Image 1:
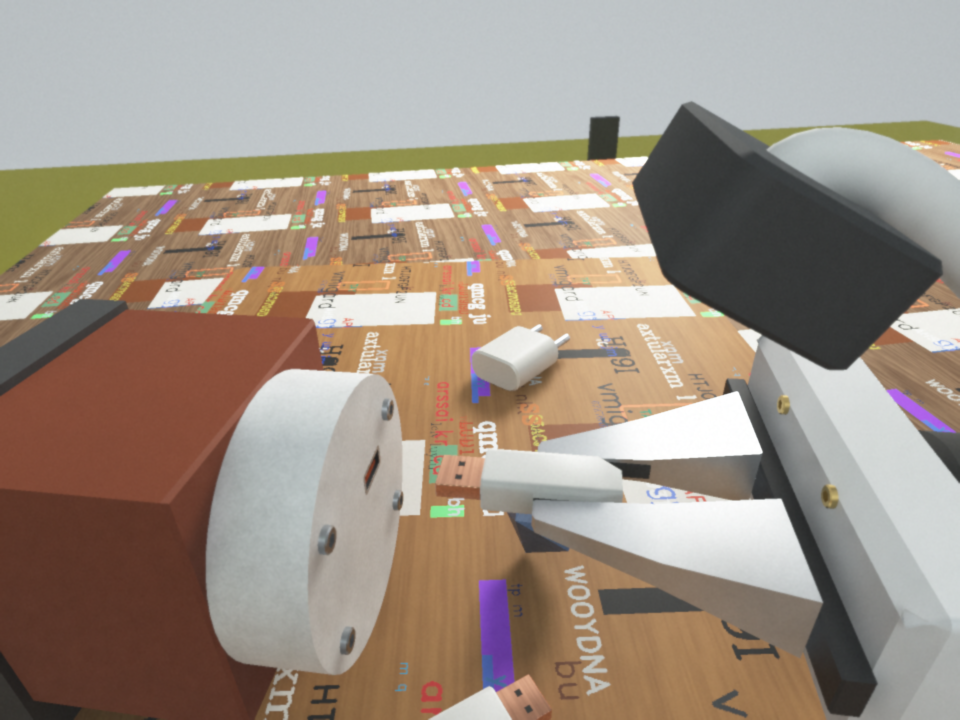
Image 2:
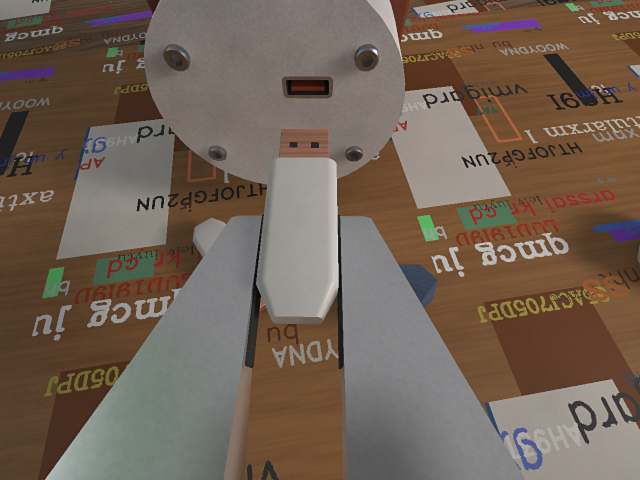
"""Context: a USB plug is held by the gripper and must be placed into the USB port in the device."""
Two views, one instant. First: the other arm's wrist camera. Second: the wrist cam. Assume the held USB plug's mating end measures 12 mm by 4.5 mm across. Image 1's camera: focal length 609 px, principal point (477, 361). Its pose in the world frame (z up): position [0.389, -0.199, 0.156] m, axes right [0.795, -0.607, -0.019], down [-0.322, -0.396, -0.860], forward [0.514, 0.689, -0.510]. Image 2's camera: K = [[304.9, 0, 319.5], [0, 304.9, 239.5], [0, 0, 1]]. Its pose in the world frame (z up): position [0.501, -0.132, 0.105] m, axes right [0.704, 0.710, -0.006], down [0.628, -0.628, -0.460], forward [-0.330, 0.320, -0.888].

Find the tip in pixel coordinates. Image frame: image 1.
(439, 475)
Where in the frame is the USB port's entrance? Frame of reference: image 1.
(372, 469)
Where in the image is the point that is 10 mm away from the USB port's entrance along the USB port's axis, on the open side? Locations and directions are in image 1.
(408, 472)
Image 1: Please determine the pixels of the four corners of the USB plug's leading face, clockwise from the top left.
(443, 454), (444, 466), (435, 496), (434, 483)
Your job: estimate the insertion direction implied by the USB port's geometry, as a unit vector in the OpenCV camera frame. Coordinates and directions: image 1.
[-0.99, -0.06, 0.13]
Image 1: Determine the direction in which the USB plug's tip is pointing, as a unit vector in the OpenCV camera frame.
[-0.99, -0.05, 0.13]
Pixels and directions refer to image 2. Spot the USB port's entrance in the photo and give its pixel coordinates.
(307, 87)
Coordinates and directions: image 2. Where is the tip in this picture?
(305, 135)
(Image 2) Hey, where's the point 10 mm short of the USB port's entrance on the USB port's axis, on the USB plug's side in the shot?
(306, 111)
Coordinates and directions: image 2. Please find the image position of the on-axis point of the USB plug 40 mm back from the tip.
(298, 281)
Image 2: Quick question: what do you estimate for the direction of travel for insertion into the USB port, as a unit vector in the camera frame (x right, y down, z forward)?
[0.01, -0.89, 0.46]
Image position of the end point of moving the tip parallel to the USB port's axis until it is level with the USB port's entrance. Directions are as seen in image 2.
(307, 87)
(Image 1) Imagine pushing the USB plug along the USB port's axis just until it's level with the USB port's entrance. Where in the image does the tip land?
(372, 469)
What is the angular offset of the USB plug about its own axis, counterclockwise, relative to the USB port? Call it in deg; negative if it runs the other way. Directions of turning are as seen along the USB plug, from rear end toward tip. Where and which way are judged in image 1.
0
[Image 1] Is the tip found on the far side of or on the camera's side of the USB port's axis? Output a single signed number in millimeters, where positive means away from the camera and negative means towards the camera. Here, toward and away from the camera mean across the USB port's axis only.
0.0
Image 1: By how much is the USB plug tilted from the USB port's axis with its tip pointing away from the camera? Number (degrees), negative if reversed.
0
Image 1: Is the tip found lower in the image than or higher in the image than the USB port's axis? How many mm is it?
0.0 mm
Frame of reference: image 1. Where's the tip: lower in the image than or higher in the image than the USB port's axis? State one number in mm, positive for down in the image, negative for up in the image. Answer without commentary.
0.0
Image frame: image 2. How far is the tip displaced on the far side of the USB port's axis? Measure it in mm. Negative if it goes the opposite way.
0.0
